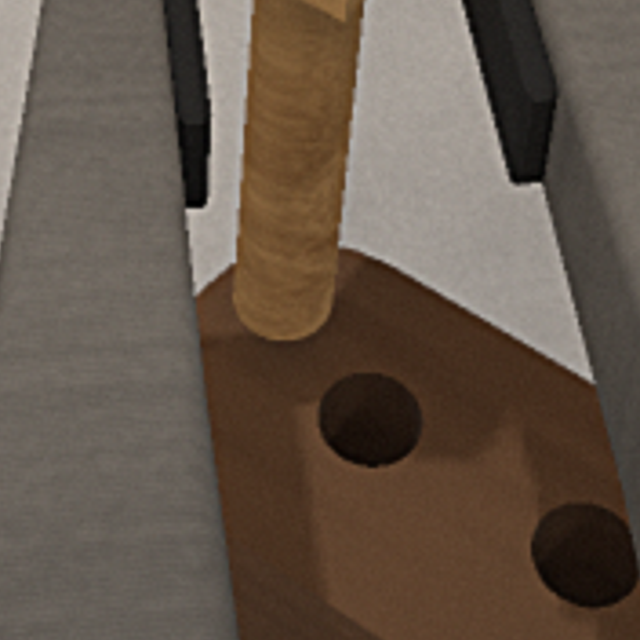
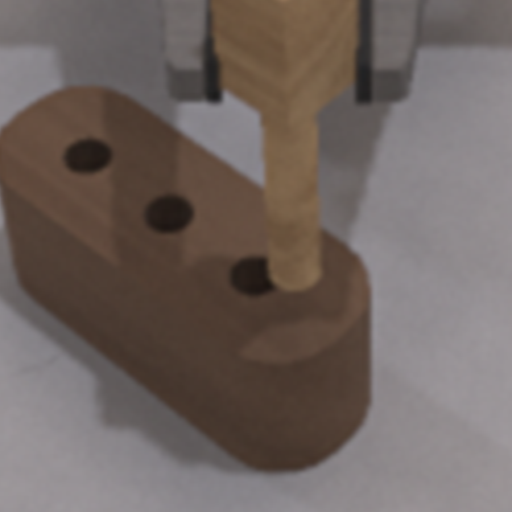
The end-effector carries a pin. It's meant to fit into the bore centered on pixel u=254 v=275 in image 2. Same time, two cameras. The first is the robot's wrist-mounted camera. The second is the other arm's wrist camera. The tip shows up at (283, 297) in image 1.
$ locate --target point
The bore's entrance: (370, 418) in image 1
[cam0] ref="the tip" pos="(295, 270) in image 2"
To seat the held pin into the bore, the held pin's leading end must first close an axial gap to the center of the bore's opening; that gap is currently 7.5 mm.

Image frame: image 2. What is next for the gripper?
Shift the pin 6 mm left and 6 mm to the far side. Then push it straight in.
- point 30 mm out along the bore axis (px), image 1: (405, 134)
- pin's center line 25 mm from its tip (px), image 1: (304, 51)
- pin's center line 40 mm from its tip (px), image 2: (286, 63)
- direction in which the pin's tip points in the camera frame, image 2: [0.04, 0.72, 0.70]
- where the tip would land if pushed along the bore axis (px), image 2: (296, 304)
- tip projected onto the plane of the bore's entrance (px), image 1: (277, 362)
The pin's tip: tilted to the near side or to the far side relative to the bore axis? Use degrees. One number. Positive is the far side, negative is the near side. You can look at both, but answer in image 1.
0
